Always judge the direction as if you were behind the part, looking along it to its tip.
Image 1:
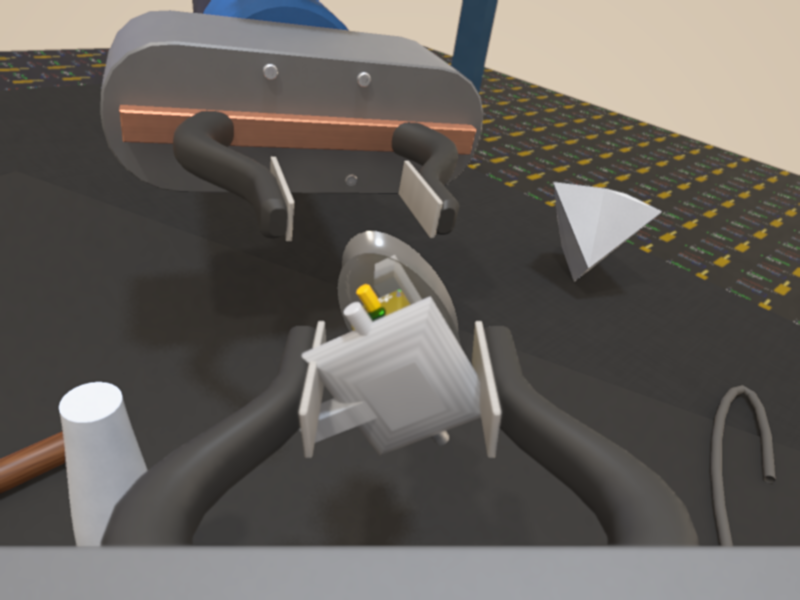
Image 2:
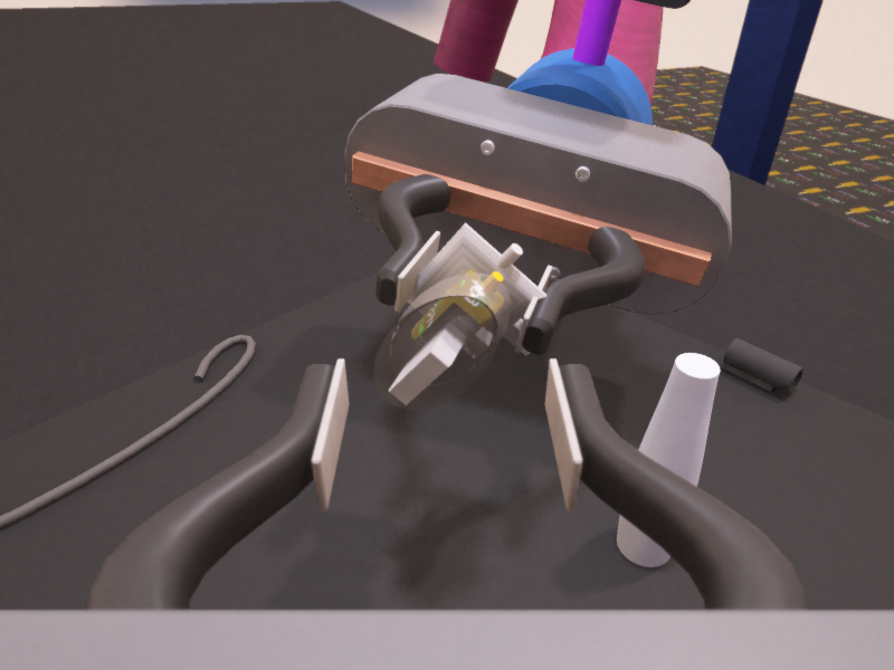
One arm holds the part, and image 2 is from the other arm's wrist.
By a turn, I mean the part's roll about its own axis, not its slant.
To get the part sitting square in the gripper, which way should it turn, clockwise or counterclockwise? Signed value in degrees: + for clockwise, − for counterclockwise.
28
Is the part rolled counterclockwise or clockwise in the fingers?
counterclockwise
